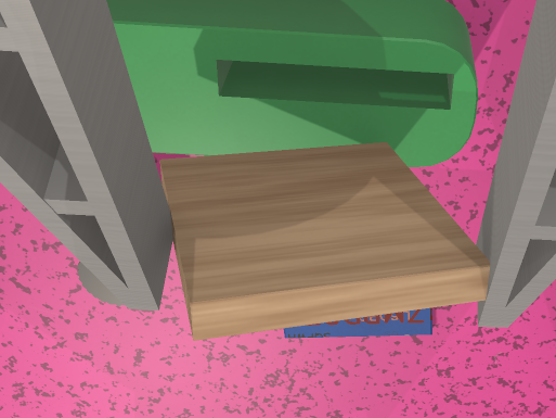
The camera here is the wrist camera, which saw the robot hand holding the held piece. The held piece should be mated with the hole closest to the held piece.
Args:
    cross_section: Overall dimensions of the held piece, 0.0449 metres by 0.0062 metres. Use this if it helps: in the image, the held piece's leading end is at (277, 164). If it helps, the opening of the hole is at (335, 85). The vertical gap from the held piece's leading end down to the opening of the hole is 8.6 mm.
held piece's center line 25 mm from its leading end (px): (305, 217)
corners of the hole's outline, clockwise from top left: (216, 59), (454, 73), (450, 109), (218, 96)
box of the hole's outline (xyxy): [216, 59, 454, 109]
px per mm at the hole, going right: 5.1
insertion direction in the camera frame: [0.00, -0.58, 0.81]
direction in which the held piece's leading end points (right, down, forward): [-0.31, -0.45, 0.84]
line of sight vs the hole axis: 25.1 degrees
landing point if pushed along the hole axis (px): (282, 143)
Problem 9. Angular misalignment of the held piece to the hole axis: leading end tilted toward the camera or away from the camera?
away
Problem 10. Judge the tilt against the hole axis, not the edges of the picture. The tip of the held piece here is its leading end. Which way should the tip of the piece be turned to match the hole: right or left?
Right
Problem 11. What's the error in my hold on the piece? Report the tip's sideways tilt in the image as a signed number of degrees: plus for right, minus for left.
-16.1°
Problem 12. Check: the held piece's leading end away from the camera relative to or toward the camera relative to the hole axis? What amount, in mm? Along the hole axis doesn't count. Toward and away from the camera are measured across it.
away, 15.5 mm
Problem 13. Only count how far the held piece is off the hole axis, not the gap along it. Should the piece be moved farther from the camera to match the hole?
No
